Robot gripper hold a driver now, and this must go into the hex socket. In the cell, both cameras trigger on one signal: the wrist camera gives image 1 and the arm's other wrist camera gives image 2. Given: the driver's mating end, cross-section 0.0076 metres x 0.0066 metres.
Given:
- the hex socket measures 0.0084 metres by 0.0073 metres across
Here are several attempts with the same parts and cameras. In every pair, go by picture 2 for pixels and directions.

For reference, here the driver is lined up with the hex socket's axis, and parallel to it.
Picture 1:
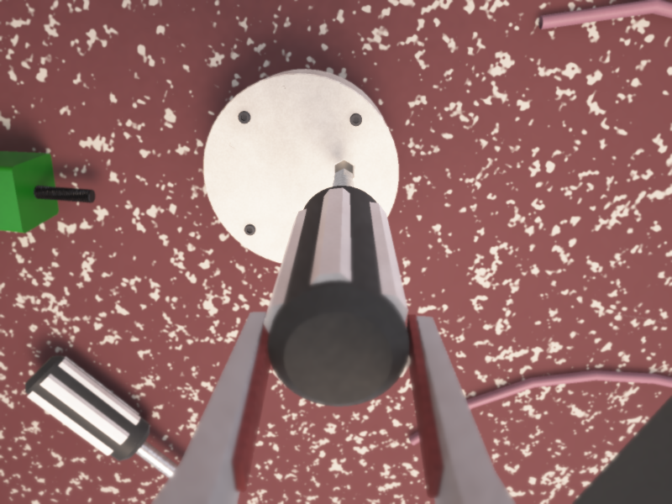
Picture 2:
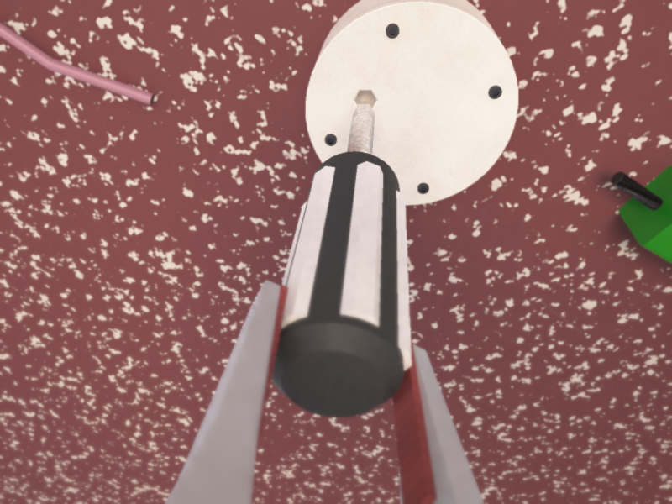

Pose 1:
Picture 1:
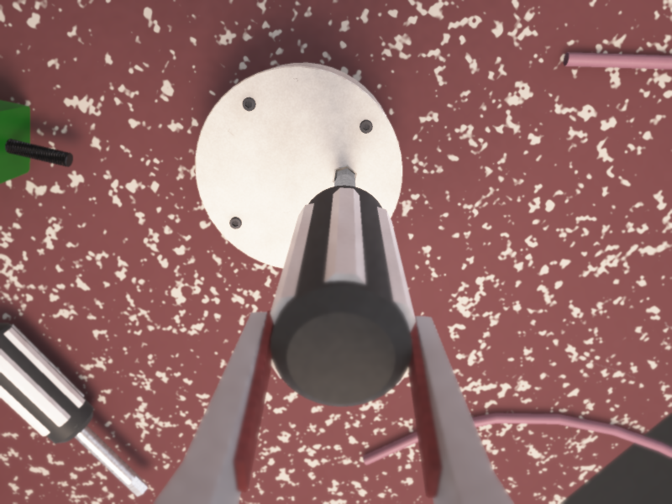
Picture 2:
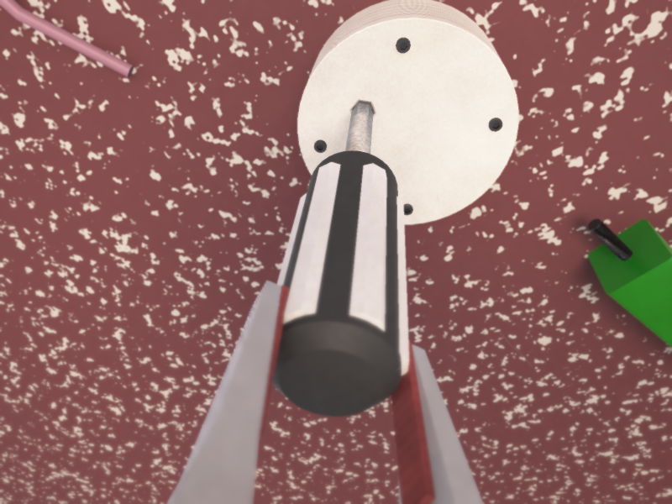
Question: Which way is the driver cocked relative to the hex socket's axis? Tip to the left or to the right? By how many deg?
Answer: 0.1° left
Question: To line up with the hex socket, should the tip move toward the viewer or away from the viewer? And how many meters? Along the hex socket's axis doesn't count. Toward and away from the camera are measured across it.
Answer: 0.000 m
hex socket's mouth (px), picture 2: [363, 112]
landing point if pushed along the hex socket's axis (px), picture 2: [362, 111]

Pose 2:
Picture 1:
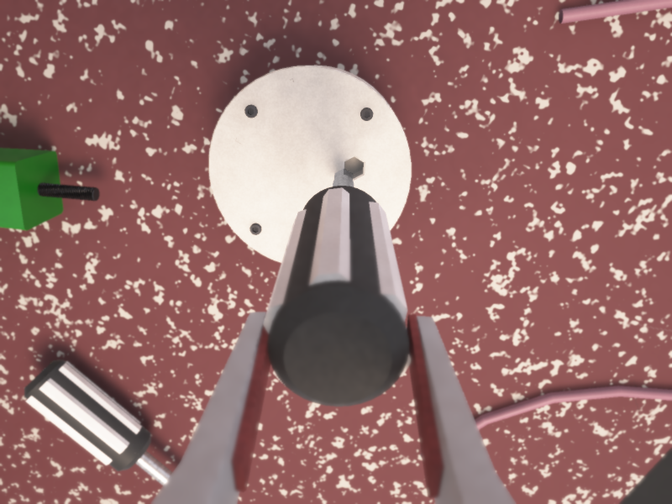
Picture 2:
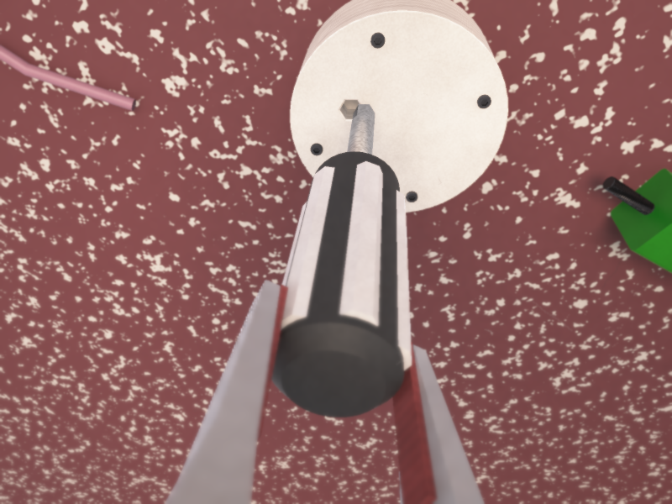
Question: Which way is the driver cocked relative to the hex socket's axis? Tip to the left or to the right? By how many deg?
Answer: 0.8° right
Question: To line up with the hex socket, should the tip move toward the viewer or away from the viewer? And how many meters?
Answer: 0.001 m away
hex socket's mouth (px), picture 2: [351, 110]
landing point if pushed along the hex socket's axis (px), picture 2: [364, 107]

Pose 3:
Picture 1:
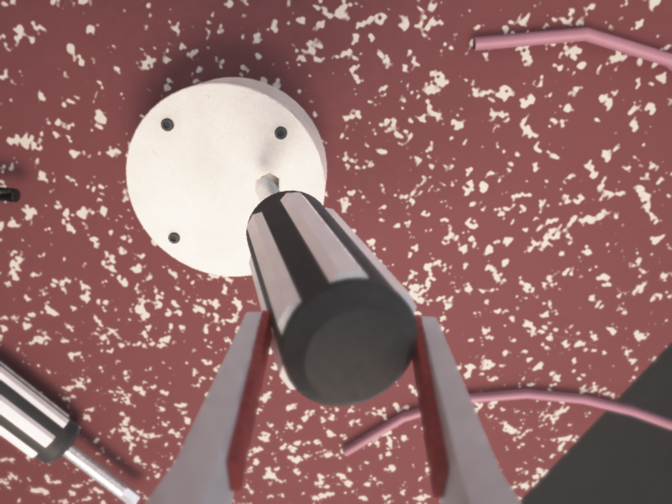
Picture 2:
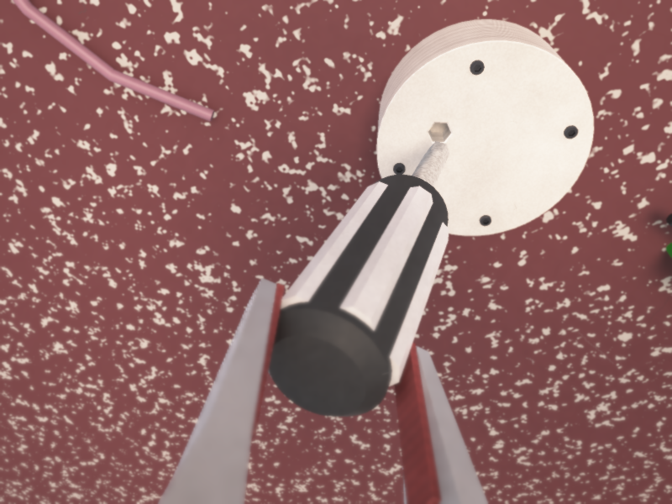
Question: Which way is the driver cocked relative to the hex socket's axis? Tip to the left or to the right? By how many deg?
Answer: 12.5° right
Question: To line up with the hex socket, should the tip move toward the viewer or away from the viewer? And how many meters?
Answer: 0.002 m toward
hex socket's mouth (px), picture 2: [439, 133]
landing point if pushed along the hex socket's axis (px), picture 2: [437, 138]

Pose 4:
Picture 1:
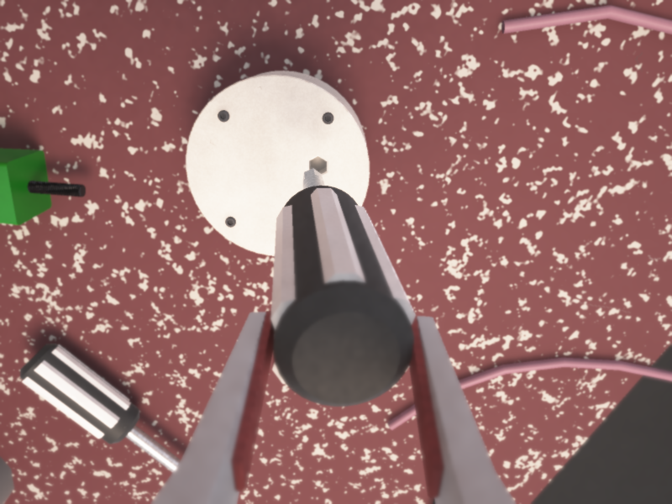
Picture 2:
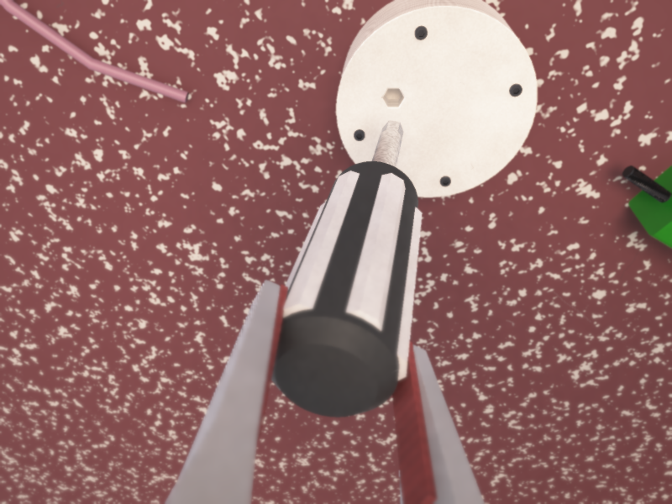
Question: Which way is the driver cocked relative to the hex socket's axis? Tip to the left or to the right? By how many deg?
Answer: 5.5° right
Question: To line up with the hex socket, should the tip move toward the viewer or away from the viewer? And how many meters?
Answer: 0.002 m toward
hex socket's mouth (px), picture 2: [393, 98]
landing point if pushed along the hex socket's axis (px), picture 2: [393, 102]
